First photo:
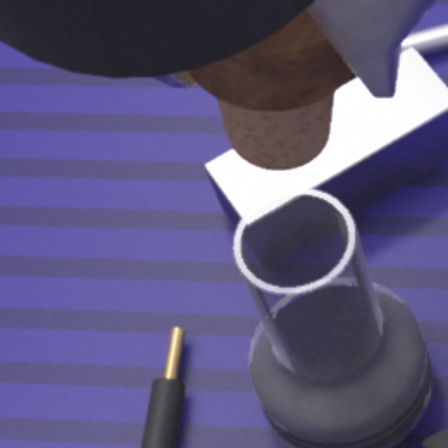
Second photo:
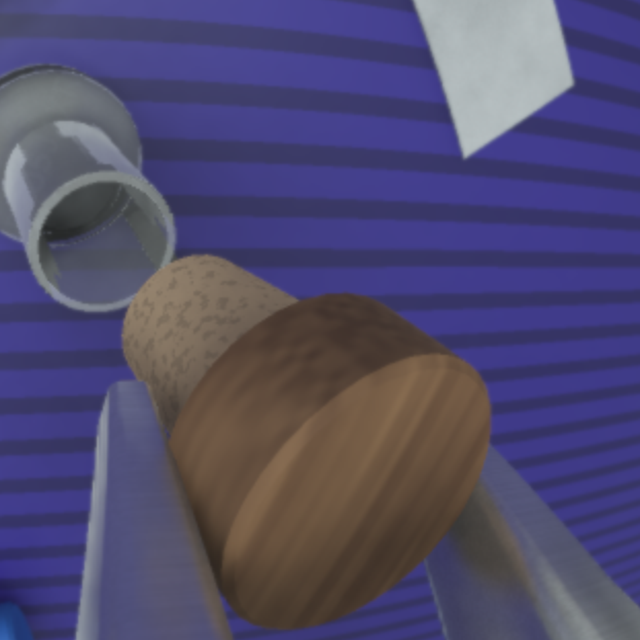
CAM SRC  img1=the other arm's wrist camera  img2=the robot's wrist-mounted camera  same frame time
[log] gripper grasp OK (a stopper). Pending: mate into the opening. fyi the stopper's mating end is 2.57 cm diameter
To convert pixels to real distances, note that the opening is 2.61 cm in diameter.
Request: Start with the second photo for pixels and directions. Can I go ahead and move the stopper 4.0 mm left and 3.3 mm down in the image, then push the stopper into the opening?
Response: Not yet. Swing the stopper's back end 9° left, pivoting on its tip. Then make that move, and slide it straight in.
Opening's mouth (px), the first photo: (294,240)
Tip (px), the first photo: (279,128)
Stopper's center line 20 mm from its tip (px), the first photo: (274,68)
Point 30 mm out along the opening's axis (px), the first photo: (268,167)
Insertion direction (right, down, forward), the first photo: [0.06, 0.45, 0.89]
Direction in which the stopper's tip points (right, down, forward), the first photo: [-0.09, 0.46, 0.88]
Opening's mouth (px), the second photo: (103,244)
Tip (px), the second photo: (189,323)
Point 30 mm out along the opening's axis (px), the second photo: (144,314)
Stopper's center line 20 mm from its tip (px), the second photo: (258,392)
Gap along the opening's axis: 39.9 mm
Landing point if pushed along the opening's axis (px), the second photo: (125,229)
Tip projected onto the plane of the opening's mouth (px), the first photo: (312,228)
